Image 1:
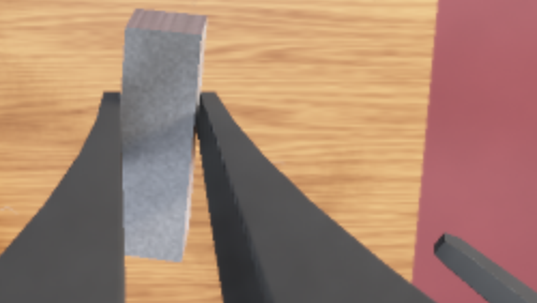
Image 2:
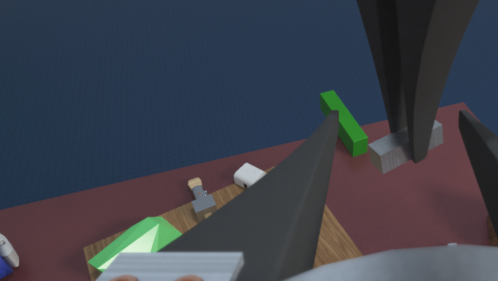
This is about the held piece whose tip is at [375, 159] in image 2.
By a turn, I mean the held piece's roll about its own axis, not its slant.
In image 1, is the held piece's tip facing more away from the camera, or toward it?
away
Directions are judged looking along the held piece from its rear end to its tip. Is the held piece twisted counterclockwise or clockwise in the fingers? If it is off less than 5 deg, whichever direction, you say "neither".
clockwise
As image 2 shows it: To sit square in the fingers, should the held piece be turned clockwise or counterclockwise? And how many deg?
9 deg clockwise
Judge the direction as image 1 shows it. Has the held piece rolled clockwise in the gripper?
yes
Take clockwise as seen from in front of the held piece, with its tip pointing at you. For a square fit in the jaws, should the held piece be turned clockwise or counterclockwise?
clockwise
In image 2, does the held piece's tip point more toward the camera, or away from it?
toward
